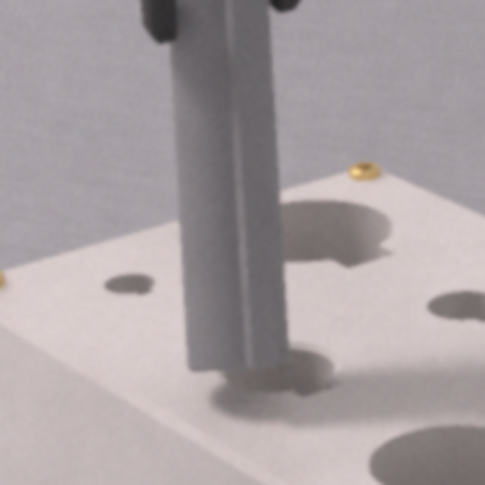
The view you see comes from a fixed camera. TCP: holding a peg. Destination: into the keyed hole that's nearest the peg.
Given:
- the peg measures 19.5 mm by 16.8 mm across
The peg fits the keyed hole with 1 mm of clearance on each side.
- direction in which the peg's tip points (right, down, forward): [0.07, 0.99, -0.10]

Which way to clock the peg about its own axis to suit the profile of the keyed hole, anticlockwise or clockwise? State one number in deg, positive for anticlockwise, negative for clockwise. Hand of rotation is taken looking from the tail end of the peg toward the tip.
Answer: +9.3

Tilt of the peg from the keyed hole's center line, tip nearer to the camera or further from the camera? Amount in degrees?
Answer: nearer, 21.6°

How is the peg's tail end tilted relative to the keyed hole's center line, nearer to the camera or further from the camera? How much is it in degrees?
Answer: further, 21.6°

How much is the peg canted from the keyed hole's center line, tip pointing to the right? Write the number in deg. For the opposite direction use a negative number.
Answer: +0.4
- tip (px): (239, 367)
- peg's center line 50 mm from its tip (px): (221, 63)
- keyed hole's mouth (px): (279, 366)

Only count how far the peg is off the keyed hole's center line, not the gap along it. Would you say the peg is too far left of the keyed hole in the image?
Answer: Yes

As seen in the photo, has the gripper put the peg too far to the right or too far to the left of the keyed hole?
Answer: It has put it too far to the left.
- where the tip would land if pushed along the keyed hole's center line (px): (240, 396)
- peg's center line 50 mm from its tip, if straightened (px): (223, 78)

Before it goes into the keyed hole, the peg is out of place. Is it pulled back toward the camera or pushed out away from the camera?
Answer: Pulled back

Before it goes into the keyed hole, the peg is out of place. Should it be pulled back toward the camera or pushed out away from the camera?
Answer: Pushed out
